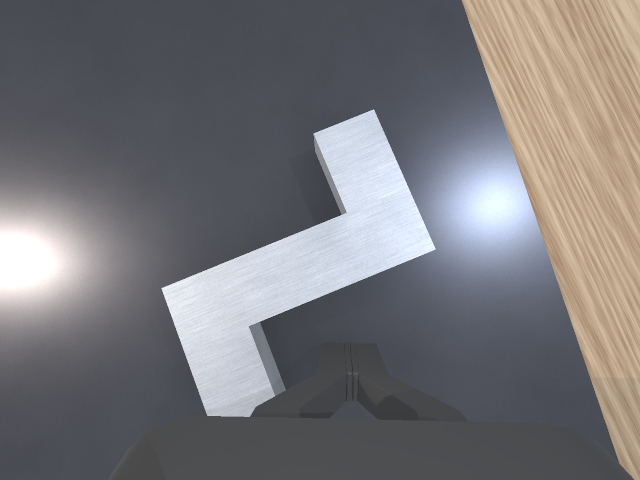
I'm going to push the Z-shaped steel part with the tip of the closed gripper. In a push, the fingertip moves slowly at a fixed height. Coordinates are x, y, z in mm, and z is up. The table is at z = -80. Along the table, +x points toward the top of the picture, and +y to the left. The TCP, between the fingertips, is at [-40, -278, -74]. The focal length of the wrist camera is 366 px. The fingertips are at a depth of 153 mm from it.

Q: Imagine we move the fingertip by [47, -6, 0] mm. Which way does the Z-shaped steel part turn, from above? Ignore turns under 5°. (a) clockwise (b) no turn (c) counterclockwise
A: c

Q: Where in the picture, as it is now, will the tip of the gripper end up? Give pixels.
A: [361, 243]

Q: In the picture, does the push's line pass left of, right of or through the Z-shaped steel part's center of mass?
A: Right of it
